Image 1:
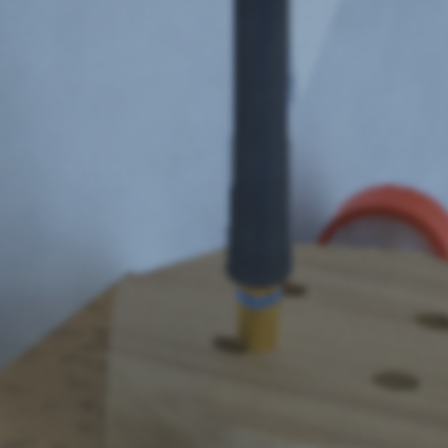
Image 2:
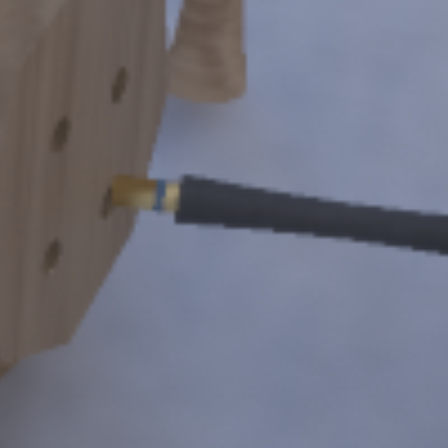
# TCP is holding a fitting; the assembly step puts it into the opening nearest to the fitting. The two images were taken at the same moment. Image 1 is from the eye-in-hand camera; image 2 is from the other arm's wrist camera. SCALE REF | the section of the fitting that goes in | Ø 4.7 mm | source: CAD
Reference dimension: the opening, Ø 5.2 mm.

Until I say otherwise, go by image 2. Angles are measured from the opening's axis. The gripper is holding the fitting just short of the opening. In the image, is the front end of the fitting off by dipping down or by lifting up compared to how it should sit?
down

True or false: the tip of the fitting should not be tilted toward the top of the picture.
False

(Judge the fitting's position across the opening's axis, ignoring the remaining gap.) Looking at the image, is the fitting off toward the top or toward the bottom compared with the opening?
It's off toward the top of the image.

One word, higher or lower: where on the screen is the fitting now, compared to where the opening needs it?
higher

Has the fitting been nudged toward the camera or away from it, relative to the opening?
Toward it

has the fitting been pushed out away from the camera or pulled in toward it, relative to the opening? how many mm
pulled in toward the camera, 1.6 mm

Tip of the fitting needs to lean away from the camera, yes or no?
Yes
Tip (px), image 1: (258,341)
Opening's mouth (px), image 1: (235,343)
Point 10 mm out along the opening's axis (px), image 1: (243,257)
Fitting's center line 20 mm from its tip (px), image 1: (260,180)
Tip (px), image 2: (113,189)
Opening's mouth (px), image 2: (108,202)
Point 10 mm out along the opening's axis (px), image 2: (171,219)
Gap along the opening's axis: 0.7 mm
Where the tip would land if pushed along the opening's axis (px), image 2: (108,188)
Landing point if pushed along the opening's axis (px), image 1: (257,347)

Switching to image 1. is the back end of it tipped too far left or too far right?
left

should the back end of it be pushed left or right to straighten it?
right
